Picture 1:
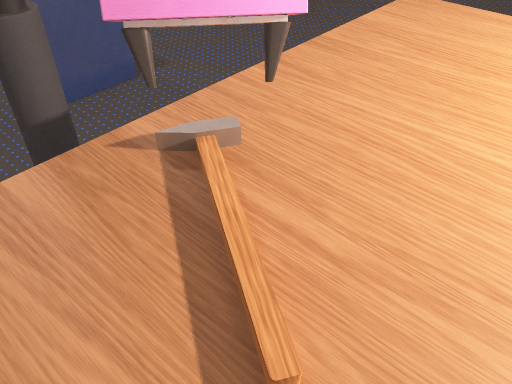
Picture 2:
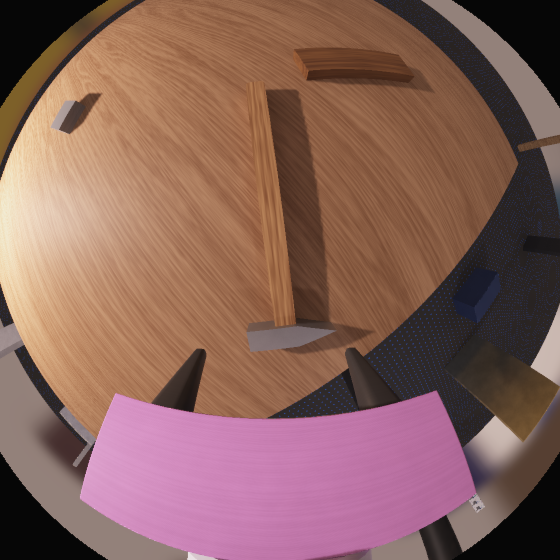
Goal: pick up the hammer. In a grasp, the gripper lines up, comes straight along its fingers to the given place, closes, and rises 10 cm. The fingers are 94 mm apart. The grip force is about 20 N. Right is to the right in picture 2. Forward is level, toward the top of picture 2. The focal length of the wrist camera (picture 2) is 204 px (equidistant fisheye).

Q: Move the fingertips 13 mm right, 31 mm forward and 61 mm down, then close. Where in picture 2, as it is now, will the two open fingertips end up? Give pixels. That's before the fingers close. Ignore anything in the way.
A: (236, 287) and (340, 286)

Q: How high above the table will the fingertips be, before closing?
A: 7 mm

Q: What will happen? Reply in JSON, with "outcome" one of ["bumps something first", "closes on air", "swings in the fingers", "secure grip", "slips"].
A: {"outcome": "secure grip"}
